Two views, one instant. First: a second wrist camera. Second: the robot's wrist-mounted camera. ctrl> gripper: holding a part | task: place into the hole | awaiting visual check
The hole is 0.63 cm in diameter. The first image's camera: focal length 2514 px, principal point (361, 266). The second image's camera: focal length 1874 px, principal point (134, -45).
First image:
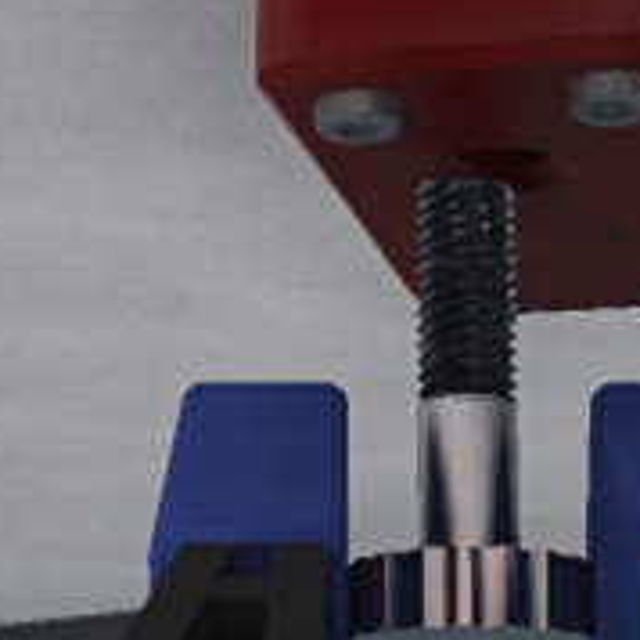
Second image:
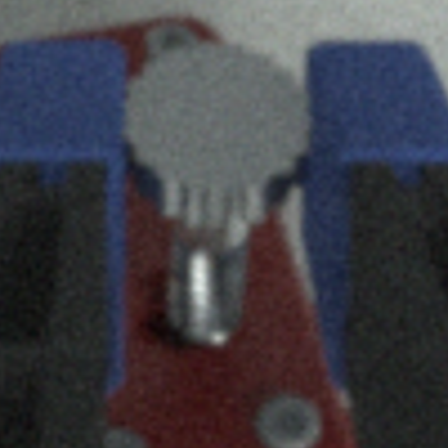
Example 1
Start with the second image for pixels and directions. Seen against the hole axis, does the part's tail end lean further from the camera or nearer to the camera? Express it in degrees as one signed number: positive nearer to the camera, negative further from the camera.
0

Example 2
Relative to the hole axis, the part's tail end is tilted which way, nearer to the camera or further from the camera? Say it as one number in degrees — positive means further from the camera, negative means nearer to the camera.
0

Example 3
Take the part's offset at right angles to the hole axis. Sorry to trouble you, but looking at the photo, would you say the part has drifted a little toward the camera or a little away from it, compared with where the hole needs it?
toward

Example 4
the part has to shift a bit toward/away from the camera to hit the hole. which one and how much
away, 1.3 mm

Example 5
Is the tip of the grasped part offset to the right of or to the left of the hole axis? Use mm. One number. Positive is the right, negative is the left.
2.4
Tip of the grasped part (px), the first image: (465, 188)
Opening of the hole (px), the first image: (502, 171)
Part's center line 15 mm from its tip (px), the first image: (468, 437)
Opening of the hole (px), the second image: (179, 308)
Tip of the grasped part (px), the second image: (207, 313)
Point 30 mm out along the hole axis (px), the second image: (186, 85)
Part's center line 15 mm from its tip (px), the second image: (212, 208)
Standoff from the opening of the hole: 1.5 mm
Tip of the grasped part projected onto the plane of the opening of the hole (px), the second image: (206, 323)
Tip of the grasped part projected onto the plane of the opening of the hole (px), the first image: (464, 163)
